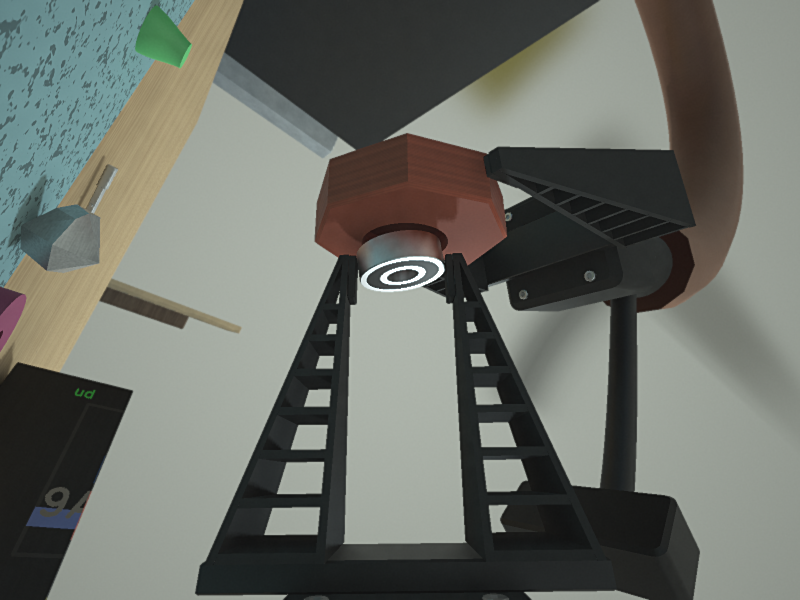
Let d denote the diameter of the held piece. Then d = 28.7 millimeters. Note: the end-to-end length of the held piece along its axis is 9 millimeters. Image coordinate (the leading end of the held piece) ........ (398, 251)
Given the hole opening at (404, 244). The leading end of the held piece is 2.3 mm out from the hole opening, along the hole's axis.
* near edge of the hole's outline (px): (404, 222)
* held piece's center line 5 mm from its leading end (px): (401, 264)
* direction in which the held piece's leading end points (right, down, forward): [-0.16, -0.94, 0.31]
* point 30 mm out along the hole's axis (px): (406, 330)
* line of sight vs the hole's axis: 64.1°
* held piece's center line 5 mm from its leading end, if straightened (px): (398, 265)
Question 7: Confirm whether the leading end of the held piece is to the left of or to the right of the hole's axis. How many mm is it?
2 mm left
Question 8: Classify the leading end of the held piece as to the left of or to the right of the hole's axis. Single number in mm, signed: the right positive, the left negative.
-2
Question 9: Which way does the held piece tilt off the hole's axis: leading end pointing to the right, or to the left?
left
